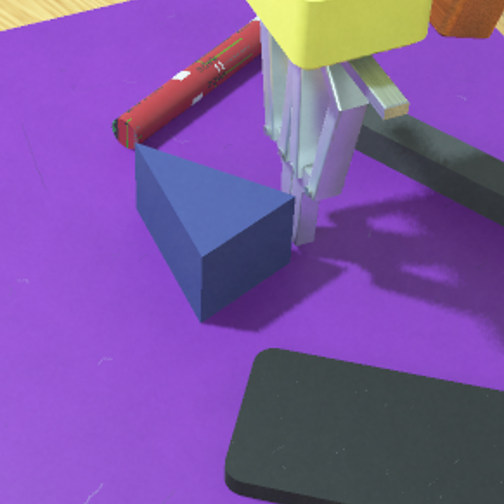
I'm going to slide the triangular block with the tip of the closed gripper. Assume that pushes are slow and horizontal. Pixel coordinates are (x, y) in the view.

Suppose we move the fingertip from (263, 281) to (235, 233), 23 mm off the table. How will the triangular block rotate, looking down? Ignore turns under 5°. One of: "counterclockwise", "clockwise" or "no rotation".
counterclockwise
